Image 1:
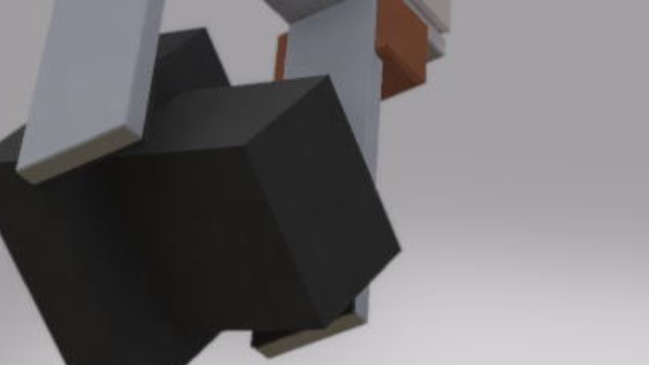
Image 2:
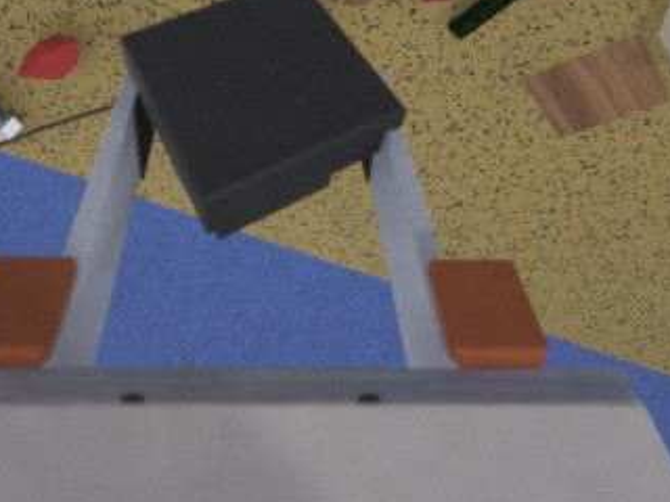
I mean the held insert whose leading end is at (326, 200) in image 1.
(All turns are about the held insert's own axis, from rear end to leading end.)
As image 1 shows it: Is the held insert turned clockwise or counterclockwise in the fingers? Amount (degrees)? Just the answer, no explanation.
Clockwise, 28°
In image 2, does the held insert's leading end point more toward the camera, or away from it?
Away
